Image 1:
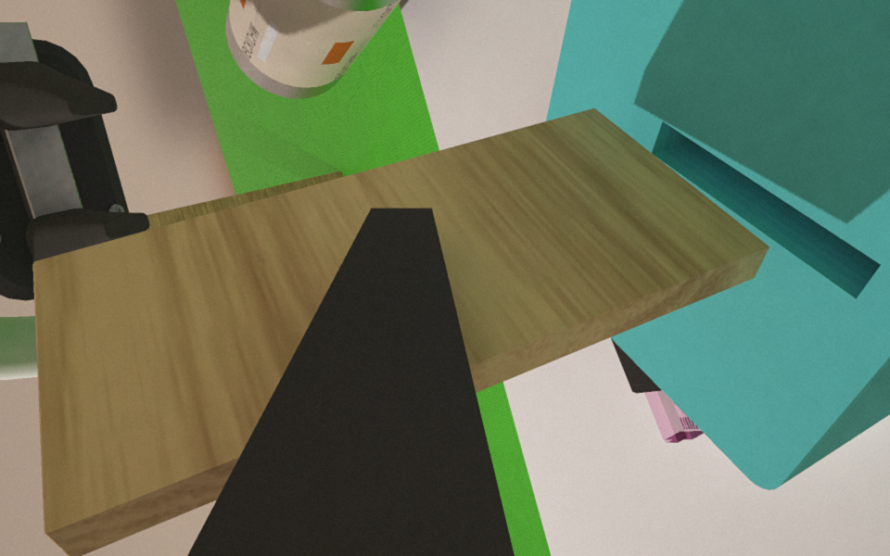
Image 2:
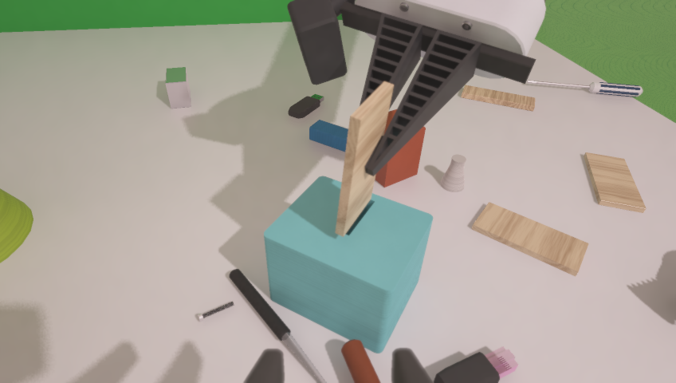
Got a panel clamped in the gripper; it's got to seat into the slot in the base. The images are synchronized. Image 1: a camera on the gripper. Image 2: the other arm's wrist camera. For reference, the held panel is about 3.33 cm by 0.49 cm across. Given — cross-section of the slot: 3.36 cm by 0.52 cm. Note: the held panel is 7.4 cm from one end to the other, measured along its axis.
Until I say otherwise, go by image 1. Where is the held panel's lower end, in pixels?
[667, 183]
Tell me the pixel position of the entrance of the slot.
[749, 200]
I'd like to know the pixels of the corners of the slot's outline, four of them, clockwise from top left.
[662, 121], [880, 264], [856, 299], [651, 153]
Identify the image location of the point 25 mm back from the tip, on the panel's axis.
[500, 239]
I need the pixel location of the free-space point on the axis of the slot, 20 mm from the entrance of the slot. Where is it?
[633, 241]
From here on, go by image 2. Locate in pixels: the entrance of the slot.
[358, 216]
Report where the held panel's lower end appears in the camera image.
[353, 215]
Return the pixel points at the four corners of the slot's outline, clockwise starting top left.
[367, 198], [375, 201], [349, 235], [340, 232]
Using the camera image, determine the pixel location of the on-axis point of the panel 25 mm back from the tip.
[359, 182]
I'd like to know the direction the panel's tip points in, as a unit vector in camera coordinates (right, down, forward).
[-0.09, 0.71, 0.70]
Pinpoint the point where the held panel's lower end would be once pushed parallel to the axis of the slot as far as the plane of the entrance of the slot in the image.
[353, 224]
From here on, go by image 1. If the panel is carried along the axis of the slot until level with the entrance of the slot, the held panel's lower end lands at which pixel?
[703, 172]
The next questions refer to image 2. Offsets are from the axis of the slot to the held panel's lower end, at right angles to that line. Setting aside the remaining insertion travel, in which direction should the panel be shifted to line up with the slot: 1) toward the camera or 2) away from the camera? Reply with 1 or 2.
2
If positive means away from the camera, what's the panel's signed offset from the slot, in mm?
-7.2 mm
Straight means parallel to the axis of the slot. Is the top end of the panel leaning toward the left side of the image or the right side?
Right side
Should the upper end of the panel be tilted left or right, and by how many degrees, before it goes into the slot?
Left, 3.5 degrees
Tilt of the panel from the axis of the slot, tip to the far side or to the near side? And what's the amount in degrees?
5.8° to the far side
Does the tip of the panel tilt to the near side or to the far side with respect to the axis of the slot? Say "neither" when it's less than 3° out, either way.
Far side
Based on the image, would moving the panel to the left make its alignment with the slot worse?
Yes
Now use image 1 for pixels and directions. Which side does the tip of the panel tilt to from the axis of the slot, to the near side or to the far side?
Near side
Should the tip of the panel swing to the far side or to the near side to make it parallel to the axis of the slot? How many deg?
6.7° to the far side
